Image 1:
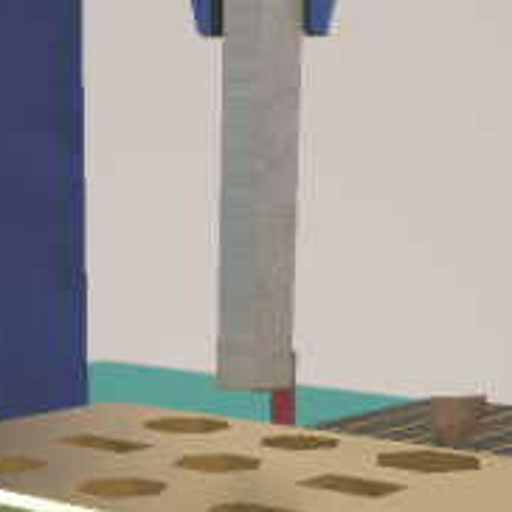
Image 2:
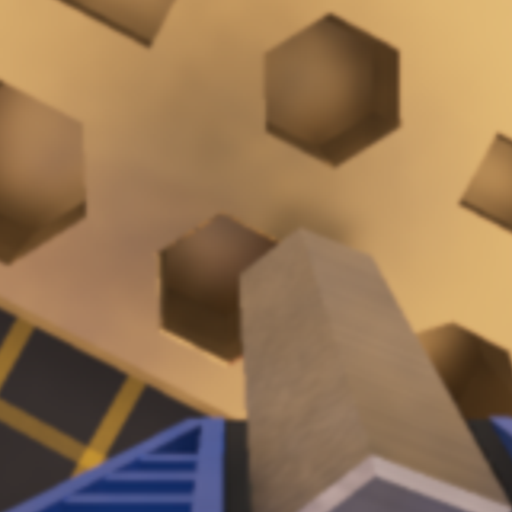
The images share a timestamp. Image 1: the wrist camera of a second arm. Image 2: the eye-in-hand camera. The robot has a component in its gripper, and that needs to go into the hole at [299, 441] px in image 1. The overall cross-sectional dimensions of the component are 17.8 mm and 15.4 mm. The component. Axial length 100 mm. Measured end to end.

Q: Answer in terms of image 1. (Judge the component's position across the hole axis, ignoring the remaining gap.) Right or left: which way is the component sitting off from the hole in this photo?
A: left
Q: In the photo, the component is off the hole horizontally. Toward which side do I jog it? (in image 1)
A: The right side
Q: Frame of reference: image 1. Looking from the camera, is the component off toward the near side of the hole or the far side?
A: Far side
